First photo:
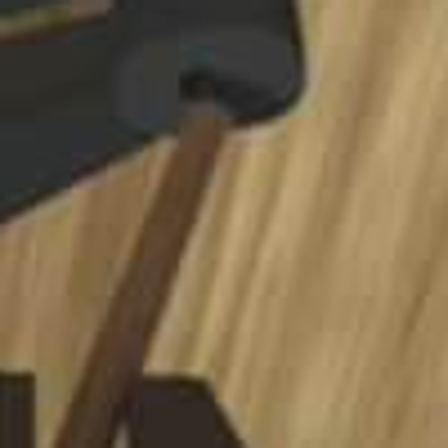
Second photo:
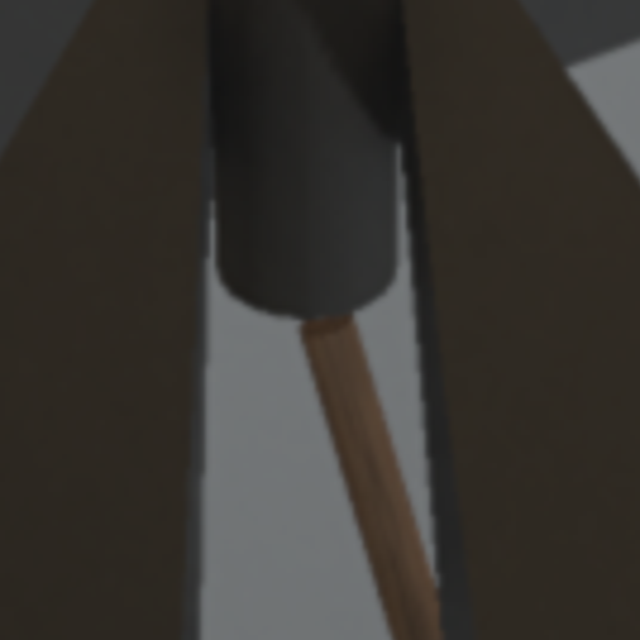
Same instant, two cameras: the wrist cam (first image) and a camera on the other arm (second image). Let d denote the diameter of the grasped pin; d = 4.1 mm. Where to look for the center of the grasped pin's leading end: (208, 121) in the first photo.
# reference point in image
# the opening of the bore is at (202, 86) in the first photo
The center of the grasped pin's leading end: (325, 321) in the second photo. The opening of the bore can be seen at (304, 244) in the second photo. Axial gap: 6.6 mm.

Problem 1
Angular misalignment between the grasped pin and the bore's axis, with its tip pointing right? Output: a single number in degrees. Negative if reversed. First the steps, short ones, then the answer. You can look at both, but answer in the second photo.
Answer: Tip at (325, 321)
20 mm back along its center line: (404, 583)
If it were straight, that would be at (328, 561)
The difference has a component of 75.5 px right
At about 13.79 px/mm, that's 75.5 / 13.79 = 5.5 mm
Its tail end leans asin(5.5 / 20) = 16° that way, so its tip points left
Answer: -16
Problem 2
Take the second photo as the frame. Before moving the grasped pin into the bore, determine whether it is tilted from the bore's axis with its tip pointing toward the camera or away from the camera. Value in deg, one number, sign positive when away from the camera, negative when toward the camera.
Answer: 10
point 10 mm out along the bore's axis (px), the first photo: (207, 158)
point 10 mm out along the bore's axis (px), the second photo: (306, 368)
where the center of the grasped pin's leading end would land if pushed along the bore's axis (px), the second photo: (325, 239)
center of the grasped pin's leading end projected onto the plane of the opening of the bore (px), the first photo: (205, 74)
